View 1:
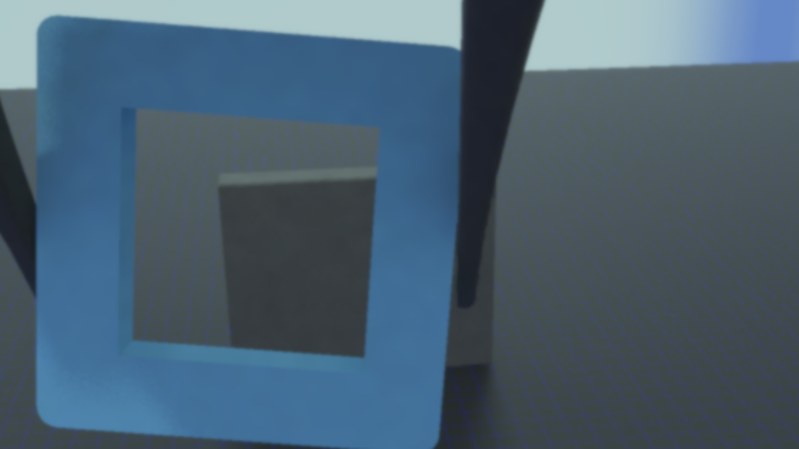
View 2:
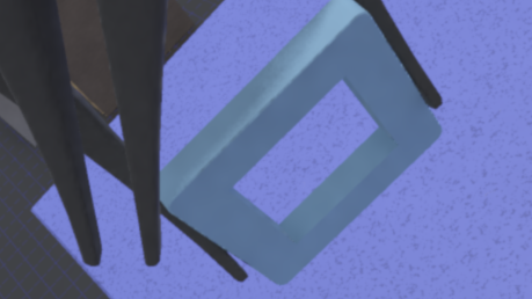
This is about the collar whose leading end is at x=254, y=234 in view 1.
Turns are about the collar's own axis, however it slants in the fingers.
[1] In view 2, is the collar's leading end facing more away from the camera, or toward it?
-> Toward
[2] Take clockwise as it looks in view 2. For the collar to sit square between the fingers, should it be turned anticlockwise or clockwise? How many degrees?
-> 4° clockwise
